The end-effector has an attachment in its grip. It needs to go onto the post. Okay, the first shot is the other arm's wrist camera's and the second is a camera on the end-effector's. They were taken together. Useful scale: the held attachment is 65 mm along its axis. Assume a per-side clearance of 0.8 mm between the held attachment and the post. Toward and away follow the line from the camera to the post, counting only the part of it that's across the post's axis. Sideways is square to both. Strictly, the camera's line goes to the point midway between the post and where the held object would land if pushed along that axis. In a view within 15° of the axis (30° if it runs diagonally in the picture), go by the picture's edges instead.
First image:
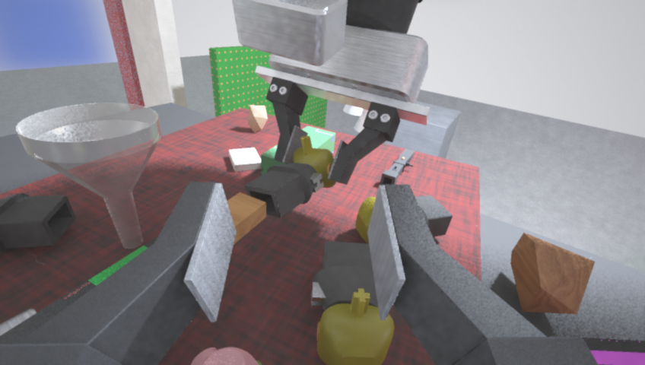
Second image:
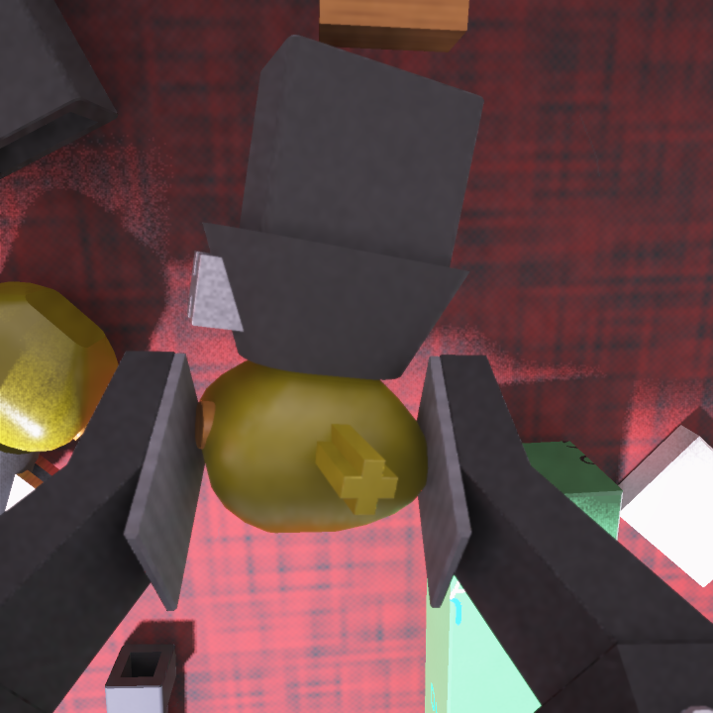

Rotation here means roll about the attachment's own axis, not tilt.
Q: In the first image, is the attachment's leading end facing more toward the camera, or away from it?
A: Toward

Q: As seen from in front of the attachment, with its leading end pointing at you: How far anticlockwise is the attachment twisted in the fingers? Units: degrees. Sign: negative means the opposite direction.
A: 18

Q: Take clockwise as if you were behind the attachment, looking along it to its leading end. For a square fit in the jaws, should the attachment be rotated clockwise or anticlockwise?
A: Anticlockwise
